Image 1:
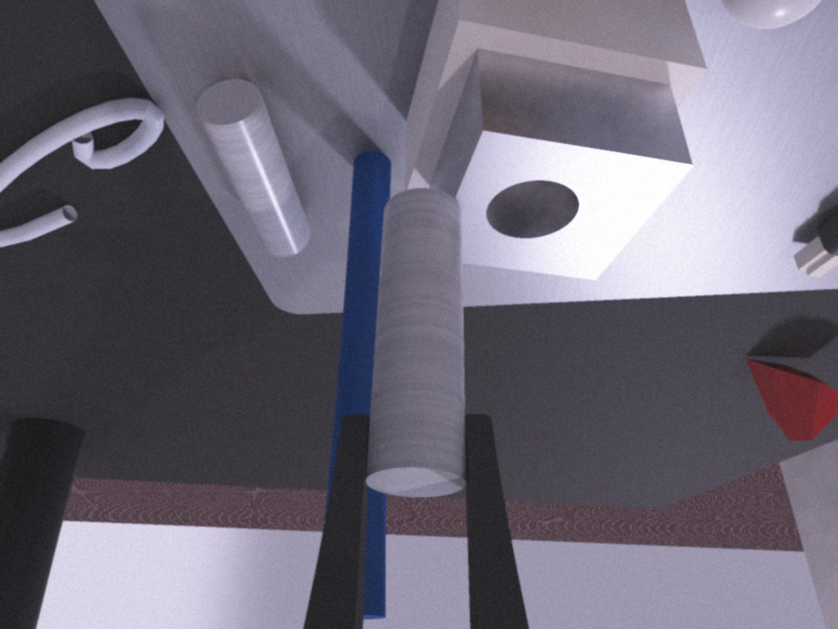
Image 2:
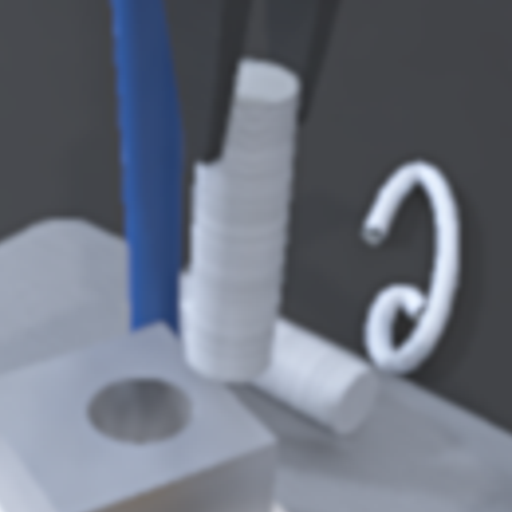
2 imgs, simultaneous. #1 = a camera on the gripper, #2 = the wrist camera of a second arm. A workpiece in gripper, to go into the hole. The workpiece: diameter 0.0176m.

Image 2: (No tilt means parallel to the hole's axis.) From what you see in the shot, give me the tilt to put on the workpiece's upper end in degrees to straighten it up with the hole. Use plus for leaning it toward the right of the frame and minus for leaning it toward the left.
-2°

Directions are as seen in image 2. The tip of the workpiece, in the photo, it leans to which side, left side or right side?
left

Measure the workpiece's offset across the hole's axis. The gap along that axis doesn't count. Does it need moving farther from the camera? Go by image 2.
No.
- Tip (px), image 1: (422, 214)
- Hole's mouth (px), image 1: (532, 211)
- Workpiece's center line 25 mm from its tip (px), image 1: (420, 308)
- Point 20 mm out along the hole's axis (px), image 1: (540, 286)
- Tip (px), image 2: (229, 355)
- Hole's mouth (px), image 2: (140, 409)
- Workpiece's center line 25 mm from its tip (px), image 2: (238, 251)
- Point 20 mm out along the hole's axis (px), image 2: (138, 325)
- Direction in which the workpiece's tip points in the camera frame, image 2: [0.05, 0.80, 0.60]
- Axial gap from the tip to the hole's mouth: 0.5 mm
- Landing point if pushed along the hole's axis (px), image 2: (229, 357)
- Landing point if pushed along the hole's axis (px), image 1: (422, 212)
